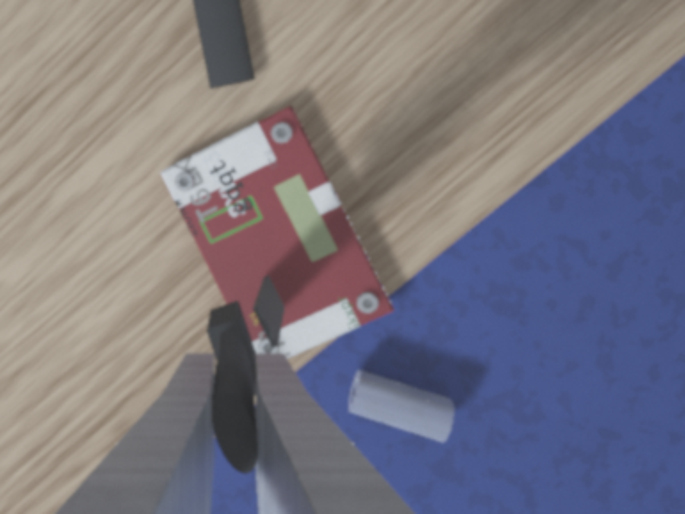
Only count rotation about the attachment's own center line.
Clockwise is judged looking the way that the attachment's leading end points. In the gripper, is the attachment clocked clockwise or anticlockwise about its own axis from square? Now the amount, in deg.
18.7° anticlockwise
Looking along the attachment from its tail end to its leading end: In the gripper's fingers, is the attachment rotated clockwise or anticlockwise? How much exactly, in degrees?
18.7° anticlockwise
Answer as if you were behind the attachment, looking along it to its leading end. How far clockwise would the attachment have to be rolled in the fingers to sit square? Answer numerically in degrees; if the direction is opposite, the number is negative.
18.7
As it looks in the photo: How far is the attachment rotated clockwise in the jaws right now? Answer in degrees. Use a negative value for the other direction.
-18.7
